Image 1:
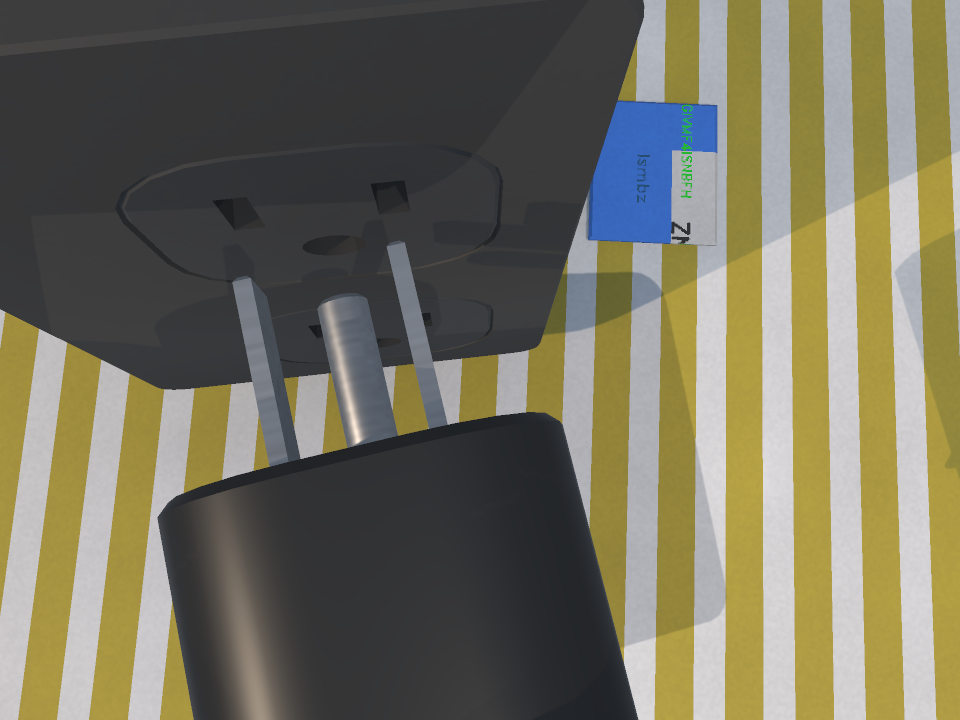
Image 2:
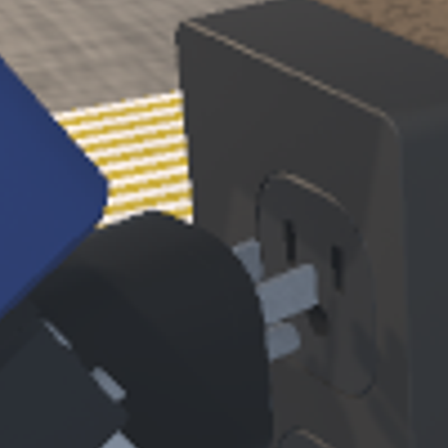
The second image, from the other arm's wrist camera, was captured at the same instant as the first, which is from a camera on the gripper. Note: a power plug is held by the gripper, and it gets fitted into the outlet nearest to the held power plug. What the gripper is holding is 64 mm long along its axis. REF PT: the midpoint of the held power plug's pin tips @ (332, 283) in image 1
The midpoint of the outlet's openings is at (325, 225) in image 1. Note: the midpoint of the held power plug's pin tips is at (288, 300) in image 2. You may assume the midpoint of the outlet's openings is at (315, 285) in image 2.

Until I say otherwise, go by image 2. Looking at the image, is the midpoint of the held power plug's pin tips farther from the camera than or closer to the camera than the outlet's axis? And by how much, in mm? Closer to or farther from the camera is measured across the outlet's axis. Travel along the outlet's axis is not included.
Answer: 0.4 mm farther

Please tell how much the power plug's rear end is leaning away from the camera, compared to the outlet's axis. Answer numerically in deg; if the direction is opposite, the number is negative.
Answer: -6
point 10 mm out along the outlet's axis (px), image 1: (334, 335)
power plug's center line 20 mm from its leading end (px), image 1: (381, 504)
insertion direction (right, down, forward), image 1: [-0.11, -0.98, 0.18]
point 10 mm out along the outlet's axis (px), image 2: (261, 304)
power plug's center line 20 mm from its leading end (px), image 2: (185, 345)
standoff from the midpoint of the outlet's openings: 5.1 mm
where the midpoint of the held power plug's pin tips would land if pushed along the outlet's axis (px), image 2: (316, 291)
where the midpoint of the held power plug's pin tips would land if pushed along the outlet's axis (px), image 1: (327, 229)
